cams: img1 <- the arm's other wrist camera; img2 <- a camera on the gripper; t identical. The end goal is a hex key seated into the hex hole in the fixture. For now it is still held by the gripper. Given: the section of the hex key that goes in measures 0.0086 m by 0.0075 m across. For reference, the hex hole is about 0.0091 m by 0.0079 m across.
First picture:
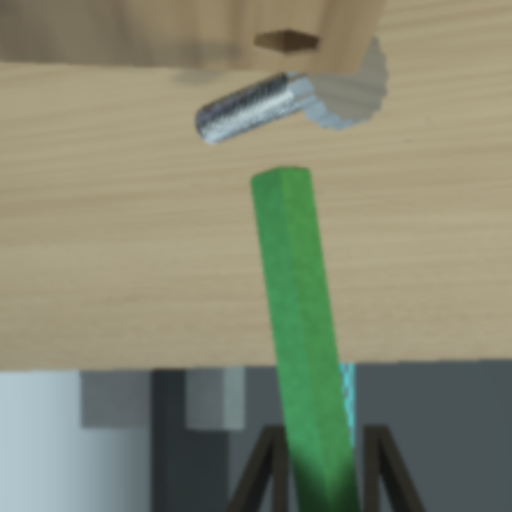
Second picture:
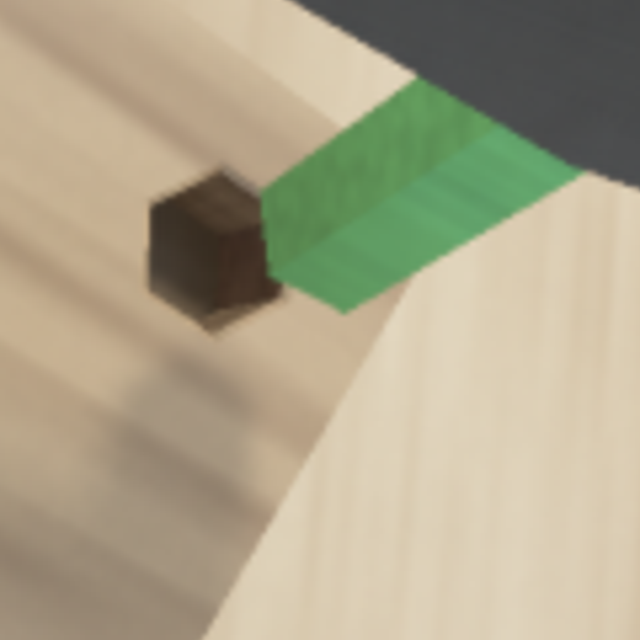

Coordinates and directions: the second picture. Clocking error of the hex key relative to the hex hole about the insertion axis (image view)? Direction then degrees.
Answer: CCW 6 deg
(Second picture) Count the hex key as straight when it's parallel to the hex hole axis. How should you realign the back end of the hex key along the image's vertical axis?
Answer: Tilt it down
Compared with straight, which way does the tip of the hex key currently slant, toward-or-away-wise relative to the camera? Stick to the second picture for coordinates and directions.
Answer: Toward the camera
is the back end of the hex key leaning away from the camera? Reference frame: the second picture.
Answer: yes
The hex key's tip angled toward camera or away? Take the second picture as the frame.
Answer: toward
